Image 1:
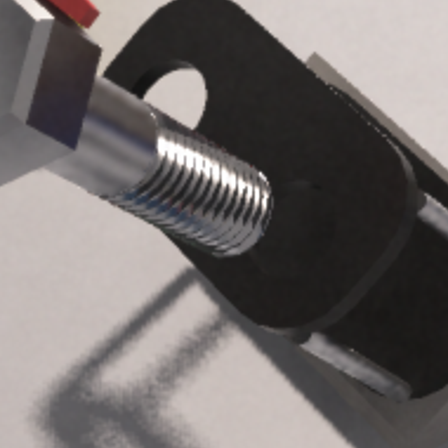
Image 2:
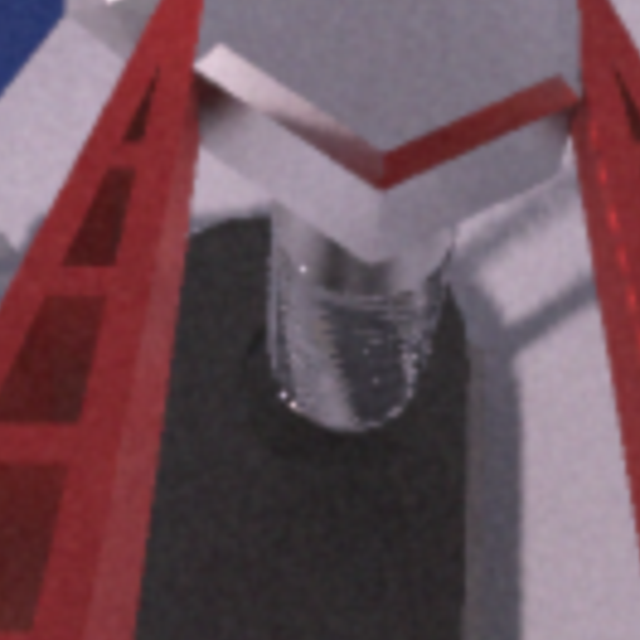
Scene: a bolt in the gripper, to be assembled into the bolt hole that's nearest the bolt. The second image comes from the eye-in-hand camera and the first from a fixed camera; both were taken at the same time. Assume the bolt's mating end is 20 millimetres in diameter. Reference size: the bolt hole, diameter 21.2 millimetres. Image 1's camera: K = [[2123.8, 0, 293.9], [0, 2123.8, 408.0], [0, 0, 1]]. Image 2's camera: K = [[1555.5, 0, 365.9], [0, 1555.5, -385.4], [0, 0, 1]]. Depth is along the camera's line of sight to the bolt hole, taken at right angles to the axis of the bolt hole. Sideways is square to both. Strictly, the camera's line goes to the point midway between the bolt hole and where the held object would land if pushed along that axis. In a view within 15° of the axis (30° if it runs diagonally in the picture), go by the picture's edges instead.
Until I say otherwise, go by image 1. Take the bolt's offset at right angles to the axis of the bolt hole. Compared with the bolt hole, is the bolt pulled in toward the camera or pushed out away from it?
Pushed out
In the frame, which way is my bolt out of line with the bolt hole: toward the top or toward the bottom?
bottom
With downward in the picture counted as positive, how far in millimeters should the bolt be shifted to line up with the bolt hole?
-3.6 mm
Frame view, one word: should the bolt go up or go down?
up
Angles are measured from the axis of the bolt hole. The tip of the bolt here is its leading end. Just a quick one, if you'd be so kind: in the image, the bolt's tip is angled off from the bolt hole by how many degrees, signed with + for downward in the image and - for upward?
-2°
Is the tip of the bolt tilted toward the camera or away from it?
away
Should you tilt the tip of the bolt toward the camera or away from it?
toward
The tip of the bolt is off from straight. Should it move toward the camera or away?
toward
